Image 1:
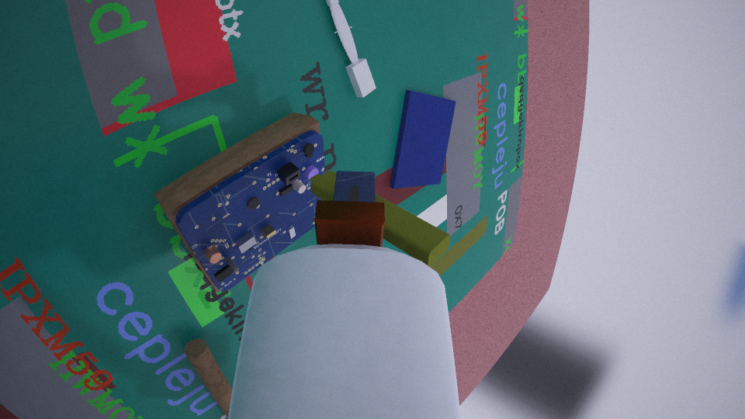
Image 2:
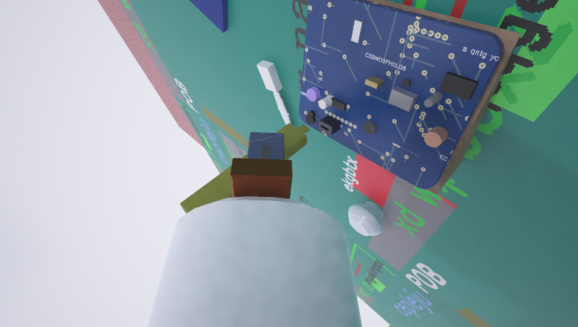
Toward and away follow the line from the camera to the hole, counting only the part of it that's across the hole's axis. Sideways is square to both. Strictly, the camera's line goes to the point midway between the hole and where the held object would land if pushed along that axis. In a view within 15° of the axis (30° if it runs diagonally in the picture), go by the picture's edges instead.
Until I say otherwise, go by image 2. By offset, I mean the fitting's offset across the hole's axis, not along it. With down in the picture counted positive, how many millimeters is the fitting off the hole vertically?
-5 mm

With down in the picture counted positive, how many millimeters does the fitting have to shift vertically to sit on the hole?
5 mm

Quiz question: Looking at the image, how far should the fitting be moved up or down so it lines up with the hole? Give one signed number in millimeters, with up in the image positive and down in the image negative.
-5 mm

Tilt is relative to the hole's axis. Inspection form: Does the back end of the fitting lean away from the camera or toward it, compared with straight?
The back end leans 9° away from the camera.

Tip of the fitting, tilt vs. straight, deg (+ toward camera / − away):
9°

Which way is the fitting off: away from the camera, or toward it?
away

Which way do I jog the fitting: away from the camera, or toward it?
toward

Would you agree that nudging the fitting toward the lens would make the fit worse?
No

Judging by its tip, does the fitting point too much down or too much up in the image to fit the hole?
up

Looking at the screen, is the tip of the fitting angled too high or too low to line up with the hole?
Too high

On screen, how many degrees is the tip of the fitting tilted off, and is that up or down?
7°, up
